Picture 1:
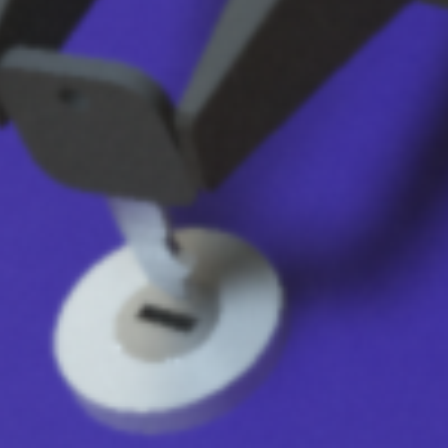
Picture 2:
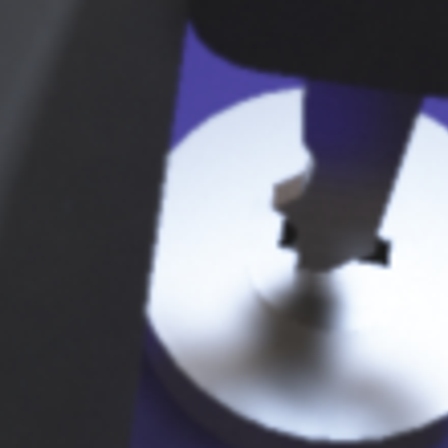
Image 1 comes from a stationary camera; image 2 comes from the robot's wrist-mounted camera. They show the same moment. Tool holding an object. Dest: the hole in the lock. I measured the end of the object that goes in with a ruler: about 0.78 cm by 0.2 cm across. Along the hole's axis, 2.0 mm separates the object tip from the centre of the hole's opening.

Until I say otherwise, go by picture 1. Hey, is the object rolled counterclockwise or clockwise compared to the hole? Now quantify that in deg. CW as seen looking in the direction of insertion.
Counterclockwise, 5°
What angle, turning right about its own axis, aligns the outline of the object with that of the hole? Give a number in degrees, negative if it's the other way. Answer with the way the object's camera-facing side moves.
-5
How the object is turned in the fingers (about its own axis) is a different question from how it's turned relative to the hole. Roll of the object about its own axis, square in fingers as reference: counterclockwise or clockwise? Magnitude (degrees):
0°
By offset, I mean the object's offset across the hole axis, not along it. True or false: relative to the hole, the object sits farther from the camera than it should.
True
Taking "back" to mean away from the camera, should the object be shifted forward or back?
forward
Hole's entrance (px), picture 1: x=167, y=318
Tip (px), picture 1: x=185, y=294
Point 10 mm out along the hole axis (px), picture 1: x=143, y=267
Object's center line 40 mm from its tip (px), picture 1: x=75, y=82
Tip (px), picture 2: x=310, y=259
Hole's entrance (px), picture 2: x=335, y=244
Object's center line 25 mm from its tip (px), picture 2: x=381, y=16
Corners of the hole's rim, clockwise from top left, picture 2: x=282, y=219, x=393, y=239, x=390, y=269, x=276, y=249
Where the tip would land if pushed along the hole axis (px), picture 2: x=307, y=275
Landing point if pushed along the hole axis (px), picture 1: x=190, y=304
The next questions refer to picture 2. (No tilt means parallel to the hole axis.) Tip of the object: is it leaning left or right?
Left.
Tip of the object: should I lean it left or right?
Right.
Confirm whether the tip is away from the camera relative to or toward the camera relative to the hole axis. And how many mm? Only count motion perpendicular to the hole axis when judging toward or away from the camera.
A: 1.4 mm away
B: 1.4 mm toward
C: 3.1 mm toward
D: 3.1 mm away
C
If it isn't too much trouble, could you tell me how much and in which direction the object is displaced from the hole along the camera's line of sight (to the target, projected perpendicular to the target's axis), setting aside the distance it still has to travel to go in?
3.1 mm toward the camera
